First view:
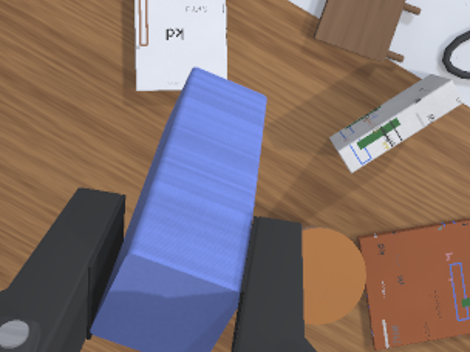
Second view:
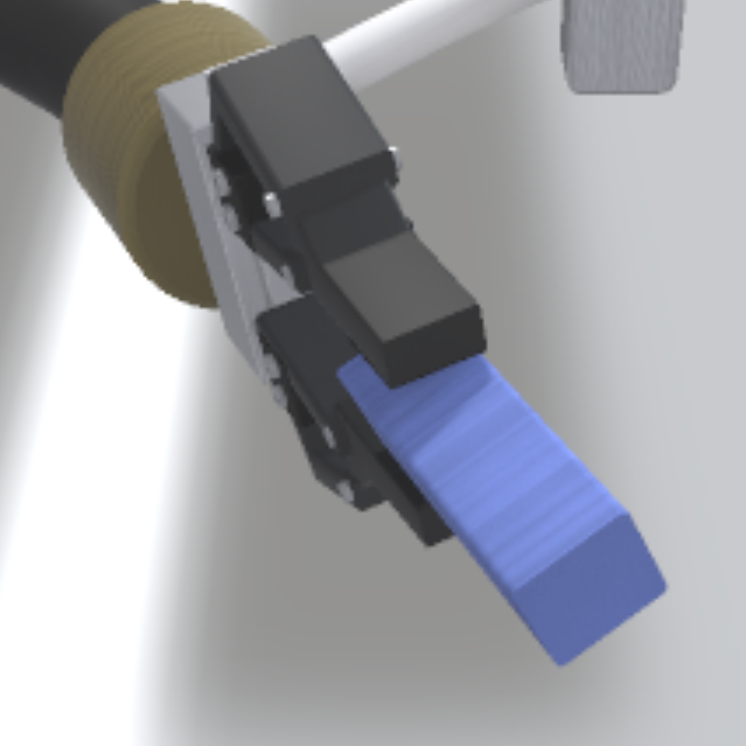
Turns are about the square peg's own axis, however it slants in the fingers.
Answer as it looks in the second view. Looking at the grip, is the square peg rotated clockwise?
No
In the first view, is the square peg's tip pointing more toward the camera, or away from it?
Away
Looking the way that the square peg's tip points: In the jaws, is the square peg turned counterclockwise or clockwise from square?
Clockwise
